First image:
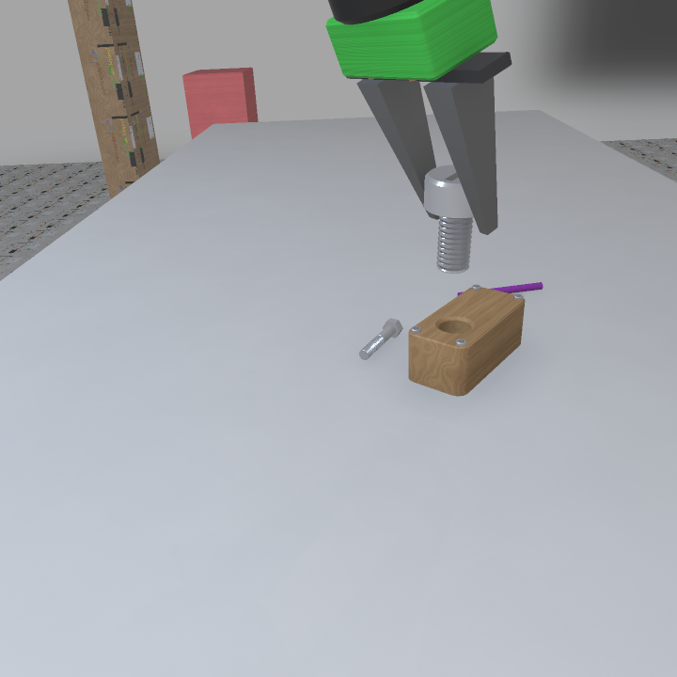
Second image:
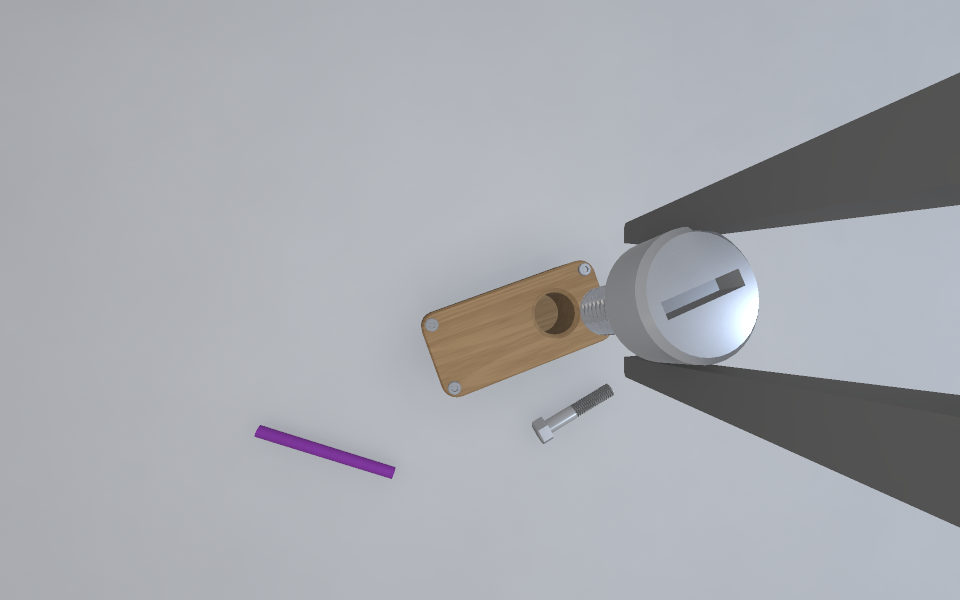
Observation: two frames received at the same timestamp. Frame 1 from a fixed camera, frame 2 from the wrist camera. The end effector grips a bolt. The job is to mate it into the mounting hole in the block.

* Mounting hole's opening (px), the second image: (556, 313)
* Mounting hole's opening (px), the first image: (455, 324)
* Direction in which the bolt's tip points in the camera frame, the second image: [-0.19, 0.11, 0.98]
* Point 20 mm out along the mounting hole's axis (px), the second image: (570, 313)
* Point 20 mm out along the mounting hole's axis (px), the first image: (456, 296)
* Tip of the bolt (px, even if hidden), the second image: (601, 311)
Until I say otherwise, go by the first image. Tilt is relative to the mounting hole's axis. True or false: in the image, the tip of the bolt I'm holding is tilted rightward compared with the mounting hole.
False
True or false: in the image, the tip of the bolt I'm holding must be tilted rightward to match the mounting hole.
True
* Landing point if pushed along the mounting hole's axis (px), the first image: (450, 327)
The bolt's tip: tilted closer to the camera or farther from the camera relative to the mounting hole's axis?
Farther
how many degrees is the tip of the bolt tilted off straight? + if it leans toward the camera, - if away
-5°
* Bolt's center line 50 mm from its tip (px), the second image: (685, 296)
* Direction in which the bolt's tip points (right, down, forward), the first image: [0.03, 0.84, 0.54]
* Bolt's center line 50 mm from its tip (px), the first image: (458, 187)
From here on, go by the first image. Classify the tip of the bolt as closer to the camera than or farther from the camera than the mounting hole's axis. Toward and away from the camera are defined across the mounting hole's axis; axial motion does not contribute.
Closer
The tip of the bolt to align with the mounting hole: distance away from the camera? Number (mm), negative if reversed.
4.2
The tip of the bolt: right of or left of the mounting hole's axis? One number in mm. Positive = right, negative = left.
-3.1
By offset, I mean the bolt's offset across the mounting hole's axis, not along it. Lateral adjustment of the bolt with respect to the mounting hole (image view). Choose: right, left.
Right
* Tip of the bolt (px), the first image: (452, 267)
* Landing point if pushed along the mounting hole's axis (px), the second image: (565, 311)
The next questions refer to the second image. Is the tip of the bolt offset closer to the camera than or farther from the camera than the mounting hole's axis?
Farther
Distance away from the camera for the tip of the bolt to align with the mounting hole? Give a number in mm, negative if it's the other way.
-5.1
